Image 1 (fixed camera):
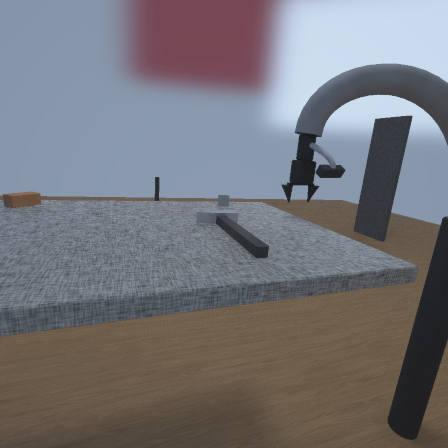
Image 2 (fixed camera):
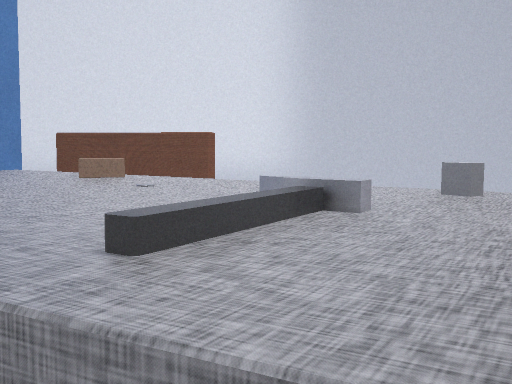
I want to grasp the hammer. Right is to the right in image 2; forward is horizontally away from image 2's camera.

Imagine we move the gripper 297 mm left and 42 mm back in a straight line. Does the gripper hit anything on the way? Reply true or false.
false
